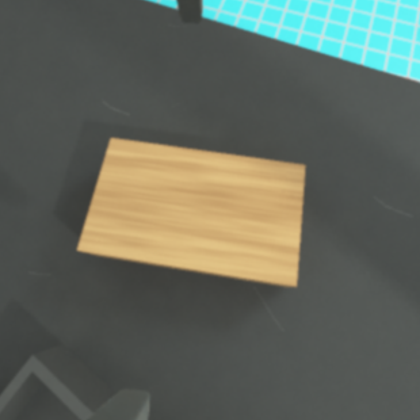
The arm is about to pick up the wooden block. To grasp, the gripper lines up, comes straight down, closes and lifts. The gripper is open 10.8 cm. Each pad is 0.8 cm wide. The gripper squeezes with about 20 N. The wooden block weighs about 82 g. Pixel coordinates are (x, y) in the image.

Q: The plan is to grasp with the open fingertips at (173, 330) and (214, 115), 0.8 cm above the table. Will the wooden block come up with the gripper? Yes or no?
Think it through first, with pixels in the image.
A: Way in: clear.
The fingers overlap it by 2.0 cm from their tips.
Width at the pads: 5.2 cm
Once gripped, the pads press on it head-on.
Weight: about 82 g
Center of mass: (198, 212), 0.2 cm horizontally from the middle of where it's gripped
The pads can hold that.
Answer: Yes
